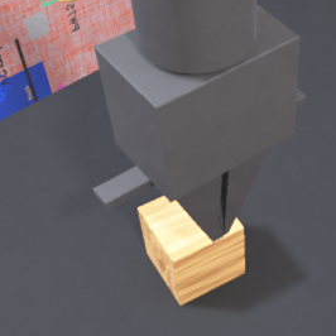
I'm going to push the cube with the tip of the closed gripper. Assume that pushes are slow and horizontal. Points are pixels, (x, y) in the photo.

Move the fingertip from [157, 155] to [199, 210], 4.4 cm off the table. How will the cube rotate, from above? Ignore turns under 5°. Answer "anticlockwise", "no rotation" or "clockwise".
clockwise
